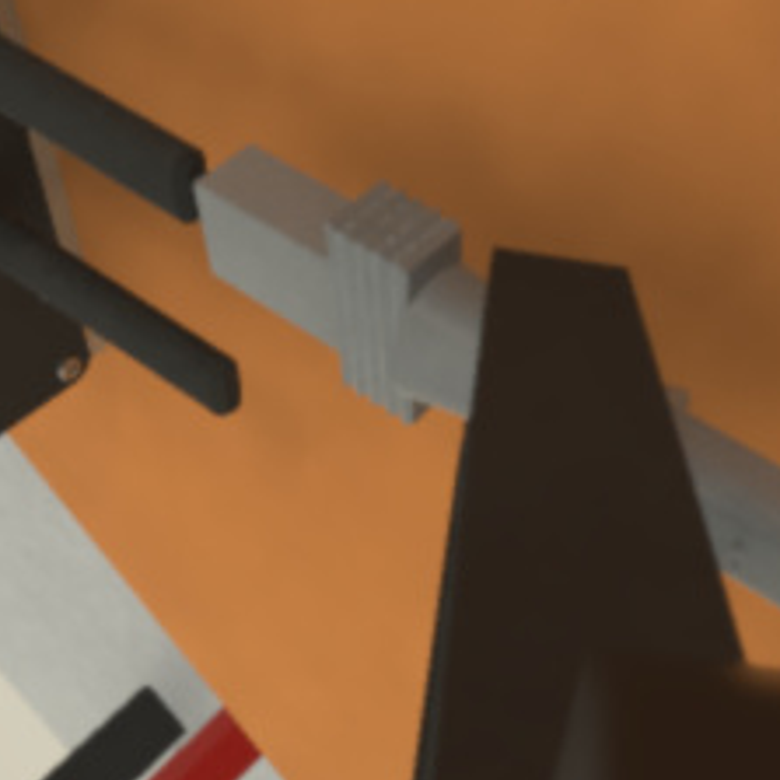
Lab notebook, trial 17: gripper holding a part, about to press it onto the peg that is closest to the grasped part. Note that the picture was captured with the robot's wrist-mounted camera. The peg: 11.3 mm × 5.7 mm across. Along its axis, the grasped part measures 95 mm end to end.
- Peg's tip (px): (199, 191)
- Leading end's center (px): (231, 209)
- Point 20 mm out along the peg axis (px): (317, 262)
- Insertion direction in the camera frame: [-0.81, -0.48, 0.33]
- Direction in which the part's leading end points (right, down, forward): [-0.81, -0.48, 0.33]
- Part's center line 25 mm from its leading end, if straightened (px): (381, 298)
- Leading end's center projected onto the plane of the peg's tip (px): (212, 197)
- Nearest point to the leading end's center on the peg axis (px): (219, 203)

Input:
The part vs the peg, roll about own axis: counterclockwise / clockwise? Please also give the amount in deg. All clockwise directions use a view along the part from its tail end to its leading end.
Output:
2° counterclockwise

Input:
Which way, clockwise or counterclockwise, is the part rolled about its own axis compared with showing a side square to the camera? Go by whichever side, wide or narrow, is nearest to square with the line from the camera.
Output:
Clockwise

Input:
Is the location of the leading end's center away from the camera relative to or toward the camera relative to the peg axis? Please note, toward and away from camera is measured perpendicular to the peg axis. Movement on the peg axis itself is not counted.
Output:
Away

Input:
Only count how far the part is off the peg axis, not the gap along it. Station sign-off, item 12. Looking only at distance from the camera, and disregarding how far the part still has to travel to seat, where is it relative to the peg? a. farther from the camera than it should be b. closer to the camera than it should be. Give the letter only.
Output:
a

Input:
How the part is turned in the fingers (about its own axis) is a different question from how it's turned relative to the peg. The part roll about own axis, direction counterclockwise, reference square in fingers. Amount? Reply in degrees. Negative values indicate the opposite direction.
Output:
18
